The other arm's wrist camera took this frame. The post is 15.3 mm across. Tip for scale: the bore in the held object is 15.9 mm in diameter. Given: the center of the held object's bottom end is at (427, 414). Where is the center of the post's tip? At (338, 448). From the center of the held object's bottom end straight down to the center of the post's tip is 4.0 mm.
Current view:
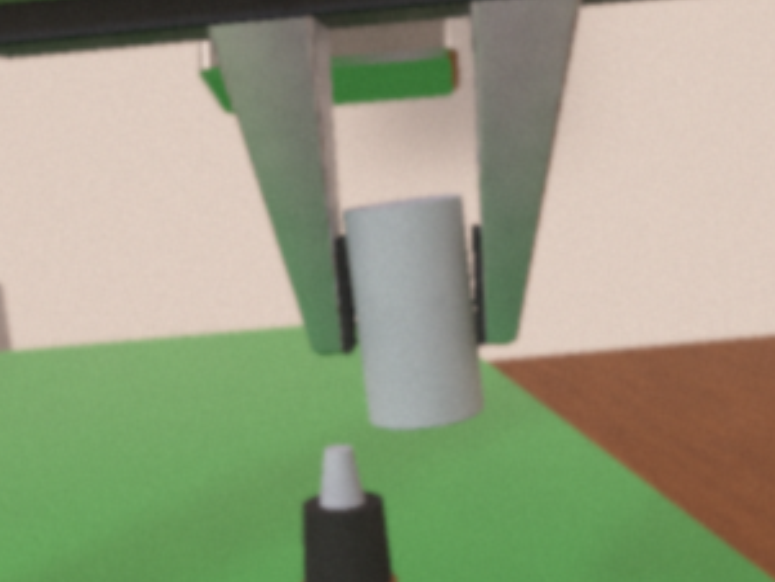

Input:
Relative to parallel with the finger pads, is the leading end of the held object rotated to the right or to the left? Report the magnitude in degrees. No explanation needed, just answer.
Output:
3 degrees right
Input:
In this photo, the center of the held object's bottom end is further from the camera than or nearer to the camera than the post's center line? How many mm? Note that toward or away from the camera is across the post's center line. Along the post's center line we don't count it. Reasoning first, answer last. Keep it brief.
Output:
Leading end at (427, 414), post at (338, 448)
Gap along the axis ≈ 4.0 mm
Pushed straight on, it lands at (428, 437)
Its miss has a component of 4.6 px further from the camera
Scale that way ≈ 1.4 px/mm
Offset = 4.6 / 1.4 = 3.3 mm
Answer: 3.3 mm further
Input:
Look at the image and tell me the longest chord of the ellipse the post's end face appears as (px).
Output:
27
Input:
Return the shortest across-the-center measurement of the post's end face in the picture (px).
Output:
7
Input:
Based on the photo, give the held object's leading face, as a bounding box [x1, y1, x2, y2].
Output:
[370, 400, 484, 430]
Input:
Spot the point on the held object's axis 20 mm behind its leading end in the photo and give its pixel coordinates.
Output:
(412, 296)
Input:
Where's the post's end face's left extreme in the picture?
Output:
(324, 449)
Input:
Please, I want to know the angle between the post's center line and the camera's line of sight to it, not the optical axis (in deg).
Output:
76
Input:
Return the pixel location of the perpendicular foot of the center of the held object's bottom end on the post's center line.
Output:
(336, 425)
